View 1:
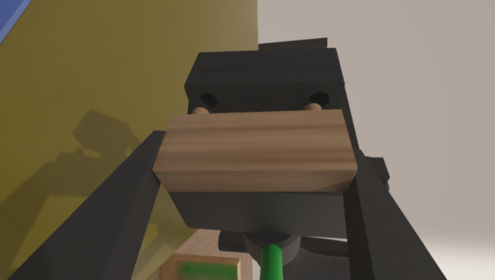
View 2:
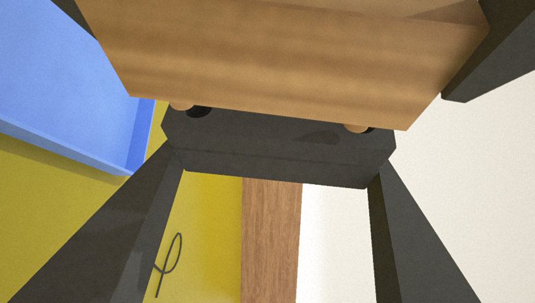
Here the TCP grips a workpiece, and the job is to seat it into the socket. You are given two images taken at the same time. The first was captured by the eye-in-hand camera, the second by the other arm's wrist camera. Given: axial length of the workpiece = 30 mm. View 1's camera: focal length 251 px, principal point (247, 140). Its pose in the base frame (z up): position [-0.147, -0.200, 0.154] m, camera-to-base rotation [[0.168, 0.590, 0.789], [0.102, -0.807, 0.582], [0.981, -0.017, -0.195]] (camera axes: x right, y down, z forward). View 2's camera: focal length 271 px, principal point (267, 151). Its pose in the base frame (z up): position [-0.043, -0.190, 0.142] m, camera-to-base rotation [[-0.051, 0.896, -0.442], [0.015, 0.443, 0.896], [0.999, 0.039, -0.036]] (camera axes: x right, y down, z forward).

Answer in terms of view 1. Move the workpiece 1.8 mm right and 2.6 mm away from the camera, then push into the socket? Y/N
No. That move goes the wrong way. Tilt the workpiece's tail end 3° left, pivoting on its leading end. Move the workpiece 1.8 mm right and 2.6 mm towards the camera. Then guide it straight in.

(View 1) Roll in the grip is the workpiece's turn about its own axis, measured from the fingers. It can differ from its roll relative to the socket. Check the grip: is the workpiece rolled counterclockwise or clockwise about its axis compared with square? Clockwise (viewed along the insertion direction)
counterclockwise
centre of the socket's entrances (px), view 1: (261, 100)
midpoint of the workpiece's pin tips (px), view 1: (255, 110)
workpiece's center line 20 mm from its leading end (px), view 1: (253, 153)
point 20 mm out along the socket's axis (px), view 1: (257, 140)
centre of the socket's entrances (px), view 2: (278, 113)
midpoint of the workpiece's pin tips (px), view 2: (268, 112)
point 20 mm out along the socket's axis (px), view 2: (281, 45)
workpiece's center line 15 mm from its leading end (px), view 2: (272, 63)
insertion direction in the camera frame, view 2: [0.00, 0.52, 0.85]
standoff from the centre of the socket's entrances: 2.9 mm
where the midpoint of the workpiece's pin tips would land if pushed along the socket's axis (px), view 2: (268, 120)
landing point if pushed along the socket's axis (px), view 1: (256, 105)

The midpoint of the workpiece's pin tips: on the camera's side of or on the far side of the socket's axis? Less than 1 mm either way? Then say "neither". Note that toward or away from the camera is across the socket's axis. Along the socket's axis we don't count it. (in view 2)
camera's side

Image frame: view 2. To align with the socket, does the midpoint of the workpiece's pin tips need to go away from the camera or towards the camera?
away
